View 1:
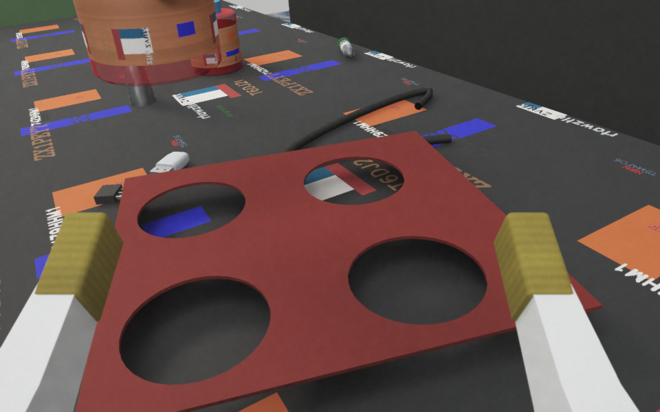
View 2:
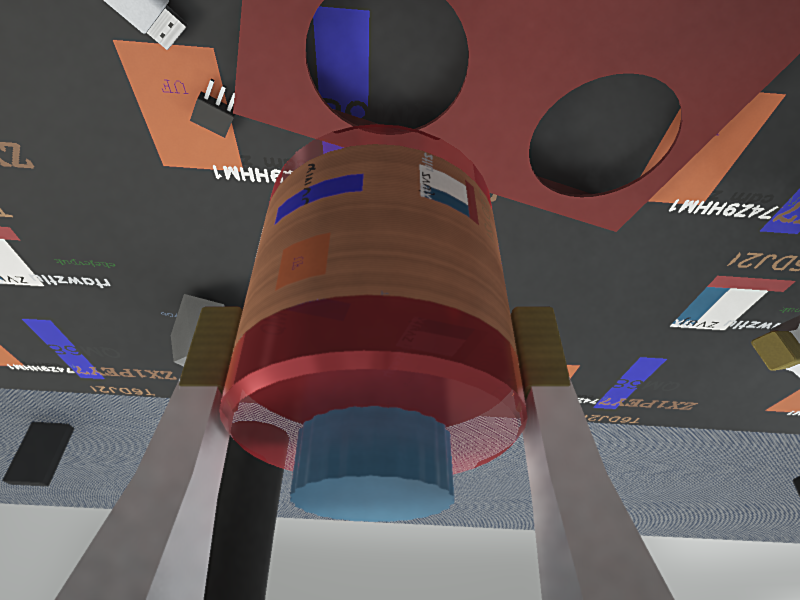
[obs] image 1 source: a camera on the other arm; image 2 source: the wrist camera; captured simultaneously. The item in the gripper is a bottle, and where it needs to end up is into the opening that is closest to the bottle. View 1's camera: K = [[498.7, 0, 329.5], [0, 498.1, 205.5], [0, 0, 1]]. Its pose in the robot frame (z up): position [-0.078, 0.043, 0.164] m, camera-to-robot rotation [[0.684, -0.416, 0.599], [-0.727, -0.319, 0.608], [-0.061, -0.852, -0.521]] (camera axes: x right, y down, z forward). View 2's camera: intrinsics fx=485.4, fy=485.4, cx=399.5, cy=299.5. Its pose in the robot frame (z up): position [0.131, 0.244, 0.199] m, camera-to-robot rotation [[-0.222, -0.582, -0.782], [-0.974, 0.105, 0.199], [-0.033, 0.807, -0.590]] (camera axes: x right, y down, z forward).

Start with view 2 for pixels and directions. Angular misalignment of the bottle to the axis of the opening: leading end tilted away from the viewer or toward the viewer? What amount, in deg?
away, 1.5°

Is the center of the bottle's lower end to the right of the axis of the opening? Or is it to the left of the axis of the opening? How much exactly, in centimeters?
right, 0.3 cm

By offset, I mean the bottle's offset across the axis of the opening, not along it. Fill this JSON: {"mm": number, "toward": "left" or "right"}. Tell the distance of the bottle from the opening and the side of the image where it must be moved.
{"mm": 3, "toward": "left"}

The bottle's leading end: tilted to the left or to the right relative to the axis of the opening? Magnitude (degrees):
left, 1.8°
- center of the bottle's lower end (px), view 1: x=160, y=67
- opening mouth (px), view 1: x=192, y=207
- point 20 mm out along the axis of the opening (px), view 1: x=184, y=177
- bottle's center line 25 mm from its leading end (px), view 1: x=149, y=13
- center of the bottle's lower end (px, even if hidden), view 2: x=381, y=216
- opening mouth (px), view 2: x=387, y=64
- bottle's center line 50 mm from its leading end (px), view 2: x=376, y=375
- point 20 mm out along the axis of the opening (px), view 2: x=384, y=94
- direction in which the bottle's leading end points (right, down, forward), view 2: [0.00, -0.79, 0.61]
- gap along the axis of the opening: 8.2 cm
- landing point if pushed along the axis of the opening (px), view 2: x=393, y=64
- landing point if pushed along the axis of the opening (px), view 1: x=194, y=209
